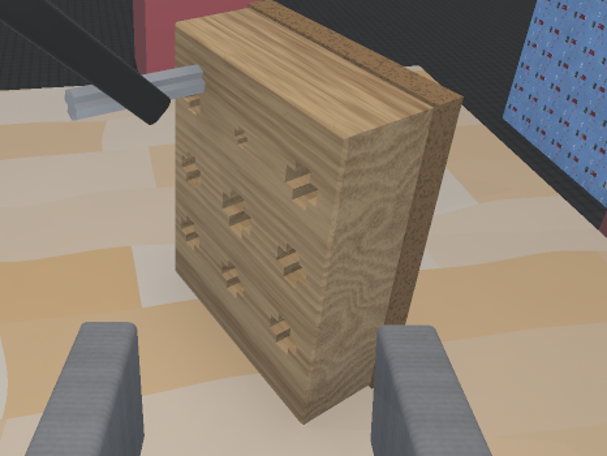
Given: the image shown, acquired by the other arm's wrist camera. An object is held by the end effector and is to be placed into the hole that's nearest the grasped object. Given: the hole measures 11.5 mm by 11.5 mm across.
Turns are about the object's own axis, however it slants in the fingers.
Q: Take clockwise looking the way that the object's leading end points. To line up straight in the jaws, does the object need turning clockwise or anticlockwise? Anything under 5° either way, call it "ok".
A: Anticlockwise
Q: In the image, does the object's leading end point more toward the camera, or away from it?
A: Away
